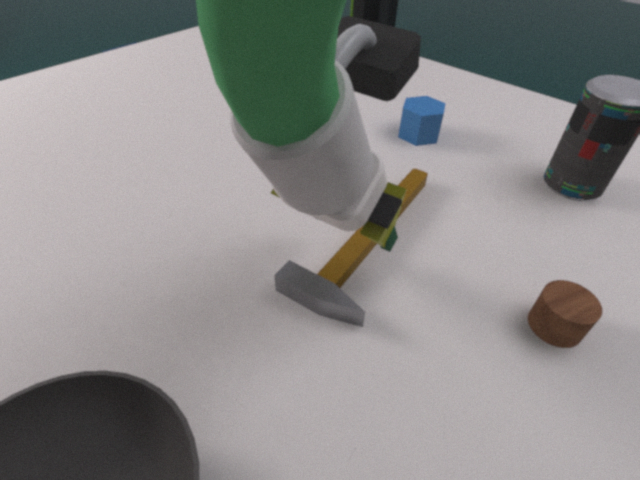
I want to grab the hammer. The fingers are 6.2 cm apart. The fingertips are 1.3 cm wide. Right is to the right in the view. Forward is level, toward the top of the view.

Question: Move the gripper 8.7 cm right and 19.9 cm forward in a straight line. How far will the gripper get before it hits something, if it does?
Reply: All the way
